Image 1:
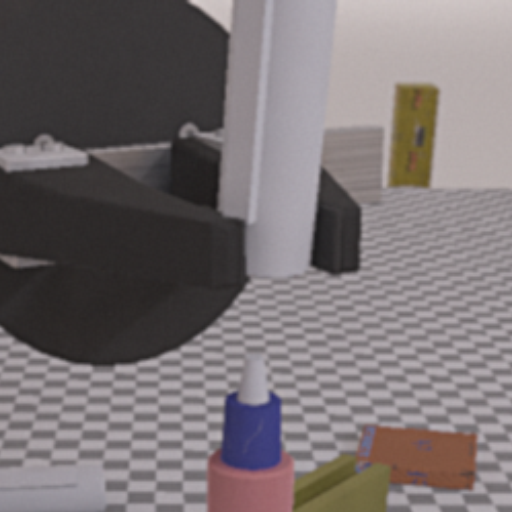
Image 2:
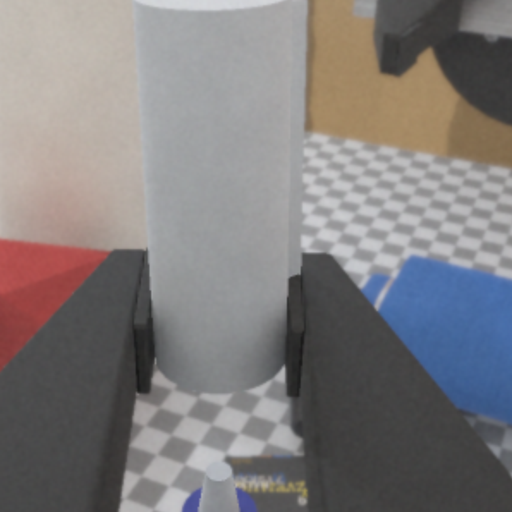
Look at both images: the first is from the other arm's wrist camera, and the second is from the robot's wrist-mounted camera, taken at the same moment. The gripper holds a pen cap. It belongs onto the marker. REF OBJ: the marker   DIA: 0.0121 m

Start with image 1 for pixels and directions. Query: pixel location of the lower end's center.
[262, 263]
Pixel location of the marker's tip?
[254, 357]
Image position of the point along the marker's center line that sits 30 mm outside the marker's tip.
[259, 194]
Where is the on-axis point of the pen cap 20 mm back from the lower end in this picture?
[271, 149]
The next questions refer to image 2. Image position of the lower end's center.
[220, 355]
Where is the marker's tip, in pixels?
[218, 471]
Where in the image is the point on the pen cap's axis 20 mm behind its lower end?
[217, 217]
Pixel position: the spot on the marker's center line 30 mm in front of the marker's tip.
[217, 293]
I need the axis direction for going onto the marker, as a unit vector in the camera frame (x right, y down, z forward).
[0.00, 0.86, 0.50]
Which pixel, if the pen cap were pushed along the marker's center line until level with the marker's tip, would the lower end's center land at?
[221, 458]
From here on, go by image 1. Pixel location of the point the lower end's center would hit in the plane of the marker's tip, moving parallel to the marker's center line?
[258, 361]
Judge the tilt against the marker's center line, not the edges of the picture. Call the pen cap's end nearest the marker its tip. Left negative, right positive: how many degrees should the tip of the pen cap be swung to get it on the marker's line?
3°
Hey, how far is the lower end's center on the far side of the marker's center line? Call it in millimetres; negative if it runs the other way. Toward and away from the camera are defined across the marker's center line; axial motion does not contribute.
-2
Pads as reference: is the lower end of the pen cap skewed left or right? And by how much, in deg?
2 degrees left
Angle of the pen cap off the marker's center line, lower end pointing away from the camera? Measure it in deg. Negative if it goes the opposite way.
+3
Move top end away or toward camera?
away
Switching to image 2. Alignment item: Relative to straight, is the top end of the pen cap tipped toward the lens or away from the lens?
The top end is tipped 4° away from the lens.
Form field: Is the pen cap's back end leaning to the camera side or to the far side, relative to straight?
The back end leans 4° to the far side.
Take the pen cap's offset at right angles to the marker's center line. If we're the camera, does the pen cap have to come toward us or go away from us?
toward us
